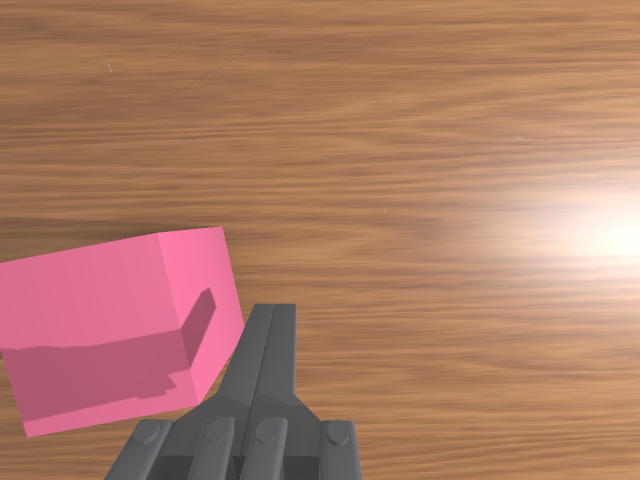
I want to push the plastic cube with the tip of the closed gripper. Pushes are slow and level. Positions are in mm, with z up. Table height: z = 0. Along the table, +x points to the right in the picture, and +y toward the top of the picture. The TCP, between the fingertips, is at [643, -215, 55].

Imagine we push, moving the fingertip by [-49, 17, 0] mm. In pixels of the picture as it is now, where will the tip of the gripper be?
[142, 270]

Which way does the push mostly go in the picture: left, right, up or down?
left

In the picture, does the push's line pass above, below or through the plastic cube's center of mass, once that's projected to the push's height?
Above it

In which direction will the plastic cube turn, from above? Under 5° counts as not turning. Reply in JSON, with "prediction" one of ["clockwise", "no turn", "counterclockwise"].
{"prediction": "counterclockwise"}

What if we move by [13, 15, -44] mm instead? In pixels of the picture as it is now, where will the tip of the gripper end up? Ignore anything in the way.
[312, 256]

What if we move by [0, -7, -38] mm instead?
[287, 300]

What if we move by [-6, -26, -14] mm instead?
[267, 359]
